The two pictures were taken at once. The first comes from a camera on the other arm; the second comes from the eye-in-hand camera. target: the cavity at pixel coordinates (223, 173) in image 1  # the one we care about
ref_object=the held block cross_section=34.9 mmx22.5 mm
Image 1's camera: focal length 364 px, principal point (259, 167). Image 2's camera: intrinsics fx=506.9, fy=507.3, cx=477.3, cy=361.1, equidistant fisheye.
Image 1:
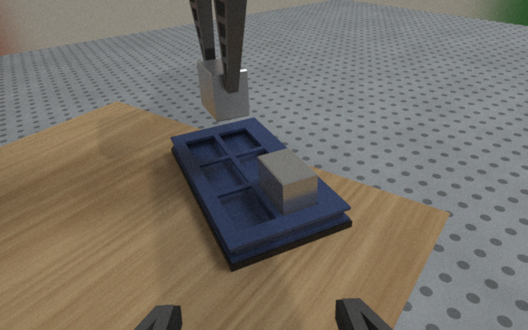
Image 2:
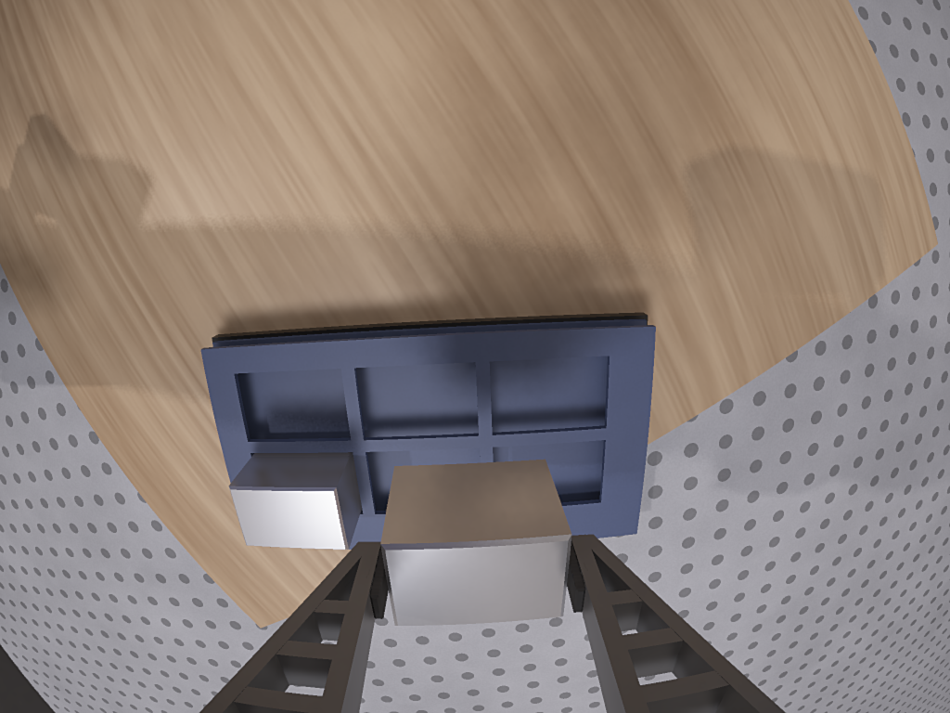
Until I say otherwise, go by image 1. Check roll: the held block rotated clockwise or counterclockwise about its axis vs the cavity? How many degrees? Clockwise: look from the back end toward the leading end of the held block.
Clockwise, 1 degree
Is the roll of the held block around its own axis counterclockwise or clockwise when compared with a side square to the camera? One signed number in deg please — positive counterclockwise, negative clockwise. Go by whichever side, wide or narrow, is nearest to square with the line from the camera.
16
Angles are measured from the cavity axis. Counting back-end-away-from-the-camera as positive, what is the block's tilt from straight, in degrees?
2 degrees
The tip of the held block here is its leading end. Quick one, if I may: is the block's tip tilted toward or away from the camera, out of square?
Toward
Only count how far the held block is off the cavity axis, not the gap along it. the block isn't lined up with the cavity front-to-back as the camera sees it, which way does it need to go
forward, toward the camera
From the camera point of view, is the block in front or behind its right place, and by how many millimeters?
Behind, 18.0 mm
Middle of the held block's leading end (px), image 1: (224, 110)
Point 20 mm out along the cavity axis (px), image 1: (219, 148)
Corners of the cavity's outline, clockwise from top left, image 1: (198, 165), (230, 157), (249, 182), (214, 192)
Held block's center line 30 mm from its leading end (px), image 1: (220, 65)
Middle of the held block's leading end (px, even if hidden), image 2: (471, 501)
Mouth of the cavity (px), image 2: (417, 402)
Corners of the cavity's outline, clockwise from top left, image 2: (354, 367), (475, 362), (478, 436), (363, 440)
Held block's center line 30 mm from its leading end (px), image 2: (478, 587)
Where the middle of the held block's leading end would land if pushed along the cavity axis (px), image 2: (470, 433)
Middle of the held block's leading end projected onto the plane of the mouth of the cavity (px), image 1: (230, 159)
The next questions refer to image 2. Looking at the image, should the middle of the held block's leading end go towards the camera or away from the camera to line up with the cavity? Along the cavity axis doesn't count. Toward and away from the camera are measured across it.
Towards
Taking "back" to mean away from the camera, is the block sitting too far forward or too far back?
too far back
